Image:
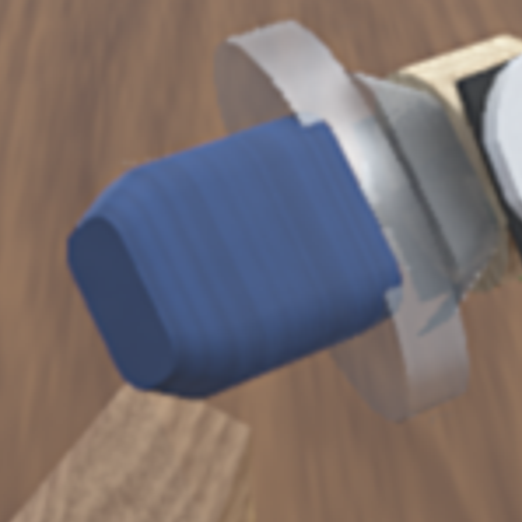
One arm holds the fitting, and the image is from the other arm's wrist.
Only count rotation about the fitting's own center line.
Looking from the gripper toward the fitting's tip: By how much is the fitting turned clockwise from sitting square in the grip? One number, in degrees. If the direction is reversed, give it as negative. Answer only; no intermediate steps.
8
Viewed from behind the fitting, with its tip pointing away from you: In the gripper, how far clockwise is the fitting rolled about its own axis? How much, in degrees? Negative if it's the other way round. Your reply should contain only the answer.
8
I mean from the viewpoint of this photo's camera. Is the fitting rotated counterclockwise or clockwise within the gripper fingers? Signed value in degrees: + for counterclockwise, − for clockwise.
8
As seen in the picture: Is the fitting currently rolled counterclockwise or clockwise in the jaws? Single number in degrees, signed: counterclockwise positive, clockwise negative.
8
